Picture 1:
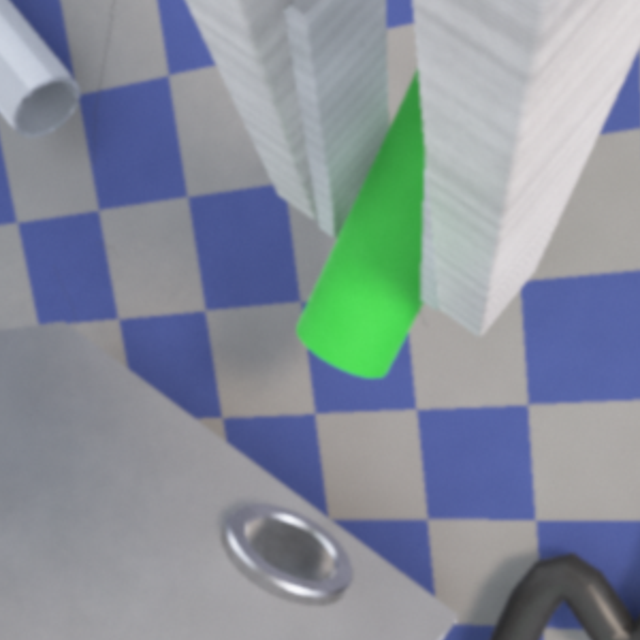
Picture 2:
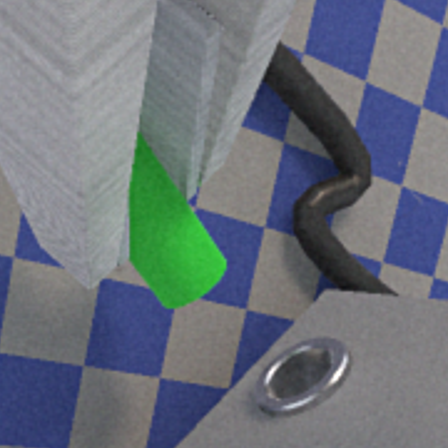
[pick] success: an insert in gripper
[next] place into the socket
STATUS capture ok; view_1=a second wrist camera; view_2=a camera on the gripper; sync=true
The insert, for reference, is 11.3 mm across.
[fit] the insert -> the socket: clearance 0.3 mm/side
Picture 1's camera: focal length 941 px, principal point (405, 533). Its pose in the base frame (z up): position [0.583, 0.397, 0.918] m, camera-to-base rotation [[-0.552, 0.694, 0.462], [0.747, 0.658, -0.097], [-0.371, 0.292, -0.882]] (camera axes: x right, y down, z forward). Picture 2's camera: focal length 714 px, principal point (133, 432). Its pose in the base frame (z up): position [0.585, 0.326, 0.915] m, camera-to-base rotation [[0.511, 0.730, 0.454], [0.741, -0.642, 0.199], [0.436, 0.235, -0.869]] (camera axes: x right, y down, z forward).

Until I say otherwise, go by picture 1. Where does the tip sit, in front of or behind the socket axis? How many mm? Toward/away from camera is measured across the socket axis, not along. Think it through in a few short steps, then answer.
Picture 1: tip at (342, 349), socket at (292, 546)
Picture 2: tip at (193, 282), socket at (298, 371)
Let g be the gap along the axis, d the offset away from picture 1's camera, and s the offset to the right in picture 1
s ≈ -6.0 mm
In picture 1 it looks 22.1 mm out along the axis: 0.86 g + 0.51 d + 0.02 s = 22.1
In picture 2 it looks -5.4 mm across the axis (right is positive): -0.67 d + 0.74 s = -5.4
Solving: g = 25.0 mm, d = 1.4 mm
Answer: Behind, 1.4 mm
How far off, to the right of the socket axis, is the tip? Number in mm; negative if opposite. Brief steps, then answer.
Tip at (342, 349), socket at (292, 546)
Gap along the axis ≈ 24.9 mm
Pushed straight in, it lands at (253, 517)
Its miss has a component of 48.4 px to the left
Scale that way ≈ 8.1 px/mm
Offset = 48.4 / 8.1 = 6.0 mm
Answer: -6.0
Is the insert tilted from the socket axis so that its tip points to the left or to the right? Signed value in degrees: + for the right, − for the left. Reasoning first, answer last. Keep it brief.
Tip at (342, 349)
10 mm back along its center line: (381, 270)
If it were straight, that would be at (383, 271)
The difference has a component of 2.0 px to the left
At about 9.38 px/mm, that's 2.0 / 9.38 = 0.2 mm
Its tail end leans asin(0.2 / 10) = 1° that way, so its tip points to the right
Answer: +1
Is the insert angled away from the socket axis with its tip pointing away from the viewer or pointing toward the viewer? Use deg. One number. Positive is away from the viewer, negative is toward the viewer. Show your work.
Tip at (342, 349)
10 mm back along its center line: (381, 270)
If it were straight, that would be at (383, 271)
The difference has a component of 0.5 px toward the viewer
At about 2.31 px/mm, that's 0.5 / 2.31 = 0.2 mm
Its tail end leans asin(0.2 / 10) = 1° that way, so its tip points away from the viewer
Answer: +1
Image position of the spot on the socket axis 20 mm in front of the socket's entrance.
(366, 415)
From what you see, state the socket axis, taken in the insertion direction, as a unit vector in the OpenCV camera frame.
[-0.48, 0.75, 0.45]
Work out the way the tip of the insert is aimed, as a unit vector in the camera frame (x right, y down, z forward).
[-0.46, 0.75, 0.47]
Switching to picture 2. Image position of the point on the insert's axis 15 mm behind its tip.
(135, 201)
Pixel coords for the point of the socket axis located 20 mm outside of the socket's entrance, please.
(236, 279)
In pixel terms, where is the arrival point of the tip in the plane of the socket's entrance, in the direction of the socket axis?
(275, 397)
